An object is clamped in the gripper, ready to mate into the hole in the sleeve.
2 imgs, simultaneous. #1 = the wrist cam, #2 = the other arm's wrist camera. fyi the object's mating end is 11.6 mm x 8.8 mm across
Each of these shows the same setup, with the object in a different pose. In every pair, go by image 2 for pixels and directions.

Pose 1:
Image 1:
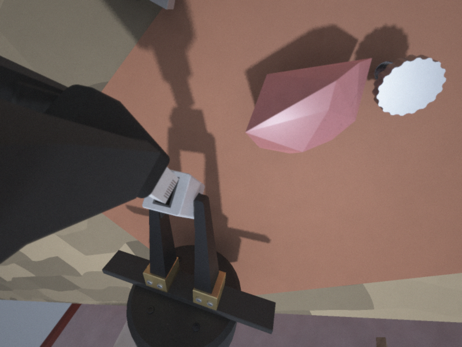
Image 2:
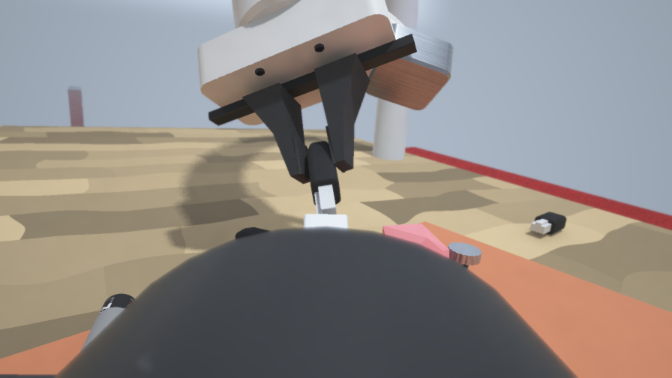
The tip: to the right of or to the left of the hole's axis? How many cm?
Right, 0.22 cm
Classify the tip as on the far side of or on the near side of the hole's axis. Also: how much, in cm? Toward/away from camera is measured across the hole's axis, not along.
Far side, 0.04 cm
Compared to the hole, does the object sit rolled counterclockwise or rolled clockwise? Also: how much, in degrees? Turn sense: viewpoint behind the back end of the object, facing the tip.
Clockwise, 7.8°
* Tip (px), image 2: (329, 217)
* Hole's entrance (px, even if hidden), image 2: (325, 225)
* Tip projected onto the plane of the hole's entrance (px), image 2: (329, 225)
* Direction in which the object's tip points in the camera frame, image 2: [0.13, 0.68, -0.73]

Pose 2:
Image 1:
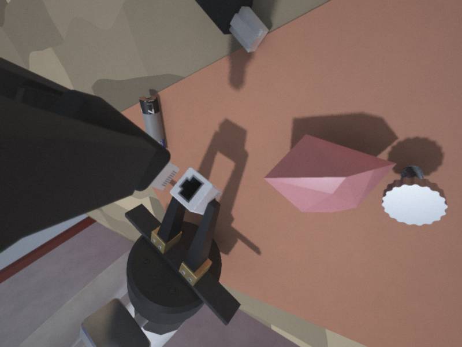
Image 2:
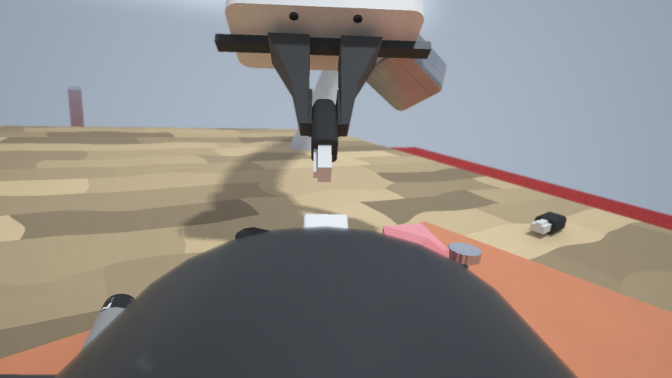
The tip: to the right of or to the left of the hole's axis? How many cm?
0.00 cm
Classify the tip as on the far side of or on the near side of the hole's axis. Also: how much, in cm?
0.00 cm
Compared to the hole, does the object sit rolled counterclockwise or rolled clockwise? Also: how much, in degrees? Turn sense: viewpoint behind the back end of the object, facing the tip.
0.0°
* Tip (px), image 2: (324, 175)
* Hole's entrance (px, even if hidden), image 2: (325, 225)
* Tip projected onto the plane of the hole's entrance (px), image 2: (325, 225)
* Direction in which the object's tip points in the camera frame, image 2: [0.03, 0.80, -0.60]

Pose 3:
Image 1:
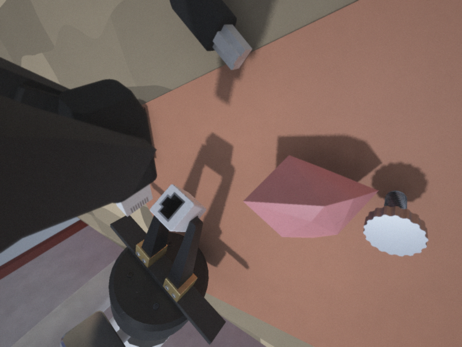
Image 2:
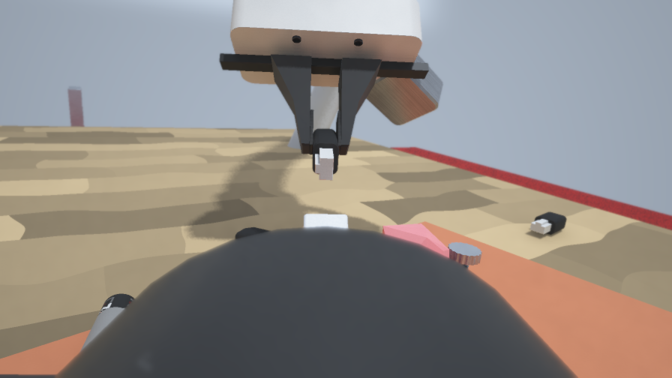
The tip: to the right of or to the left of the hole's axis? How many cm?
Right, 0.09 cm
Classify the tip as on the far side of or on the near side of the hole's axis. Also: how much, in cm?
Near side, 0.24 cm
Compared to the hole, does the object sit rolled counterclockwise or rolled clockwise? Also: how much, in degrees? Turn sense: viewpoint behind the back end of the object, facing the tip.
Counterclockwise, 0.8°
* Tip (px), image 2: (326, 169)
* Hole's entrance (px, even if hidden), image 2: (325, 225)
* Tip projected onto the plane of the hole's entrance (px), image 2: (327, 222)
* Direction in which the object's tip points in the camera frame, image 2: [0.05, 0.39, -0.92]

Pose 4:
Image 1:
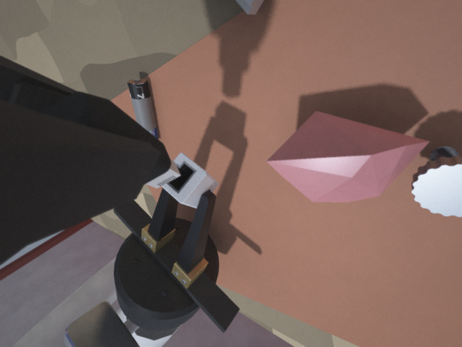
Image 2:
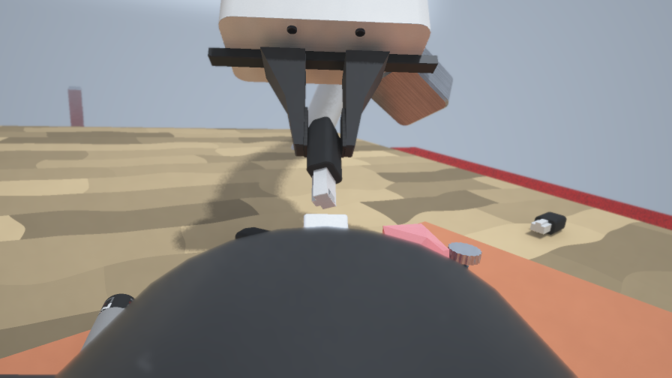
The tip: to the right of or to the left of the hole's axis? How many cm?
0.00 cm
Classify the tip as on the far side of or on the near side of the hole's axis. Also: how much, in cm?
Near side, 0.28 cm
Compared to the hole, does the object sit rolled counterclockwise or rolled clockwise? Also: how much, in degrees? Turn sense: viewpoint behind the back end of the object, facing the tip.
Clockwise, 24.0°
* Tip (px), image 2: (324, 201)
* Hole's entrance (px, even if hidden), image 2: (325, 225)
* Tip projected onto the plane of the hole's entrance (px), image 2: (325, 222)
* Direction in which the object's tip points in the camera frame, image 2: [0.03, 0.80, -0.60]

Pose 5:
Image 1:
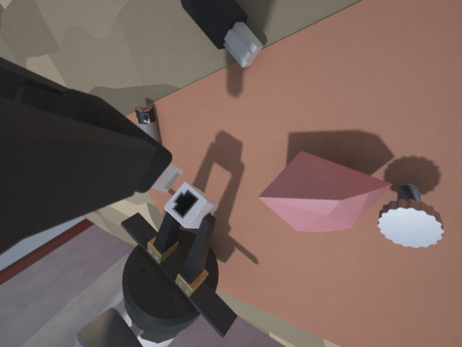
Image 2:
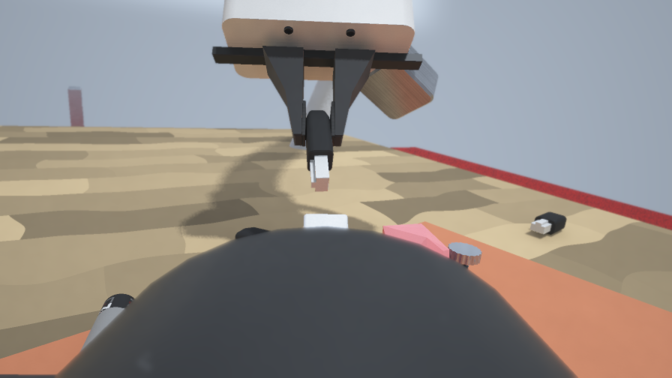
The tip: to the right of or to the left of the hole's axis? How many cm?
Left, 0.13 cm
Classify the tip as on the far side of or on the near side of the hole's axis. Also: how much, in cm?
Far side, 0.84 cm
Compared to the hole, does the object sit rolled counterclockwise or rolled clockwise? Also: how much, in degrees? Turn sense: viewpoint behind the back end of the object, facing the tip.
Counterclockwise, 1.4°
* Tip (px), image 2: (322, 185)
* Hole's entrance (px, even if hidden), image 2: (325, 225)
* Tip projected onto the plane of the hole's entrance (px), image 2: (322, 234)
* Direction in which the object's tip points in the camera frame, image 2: [0.09, 0.80, -0.60]
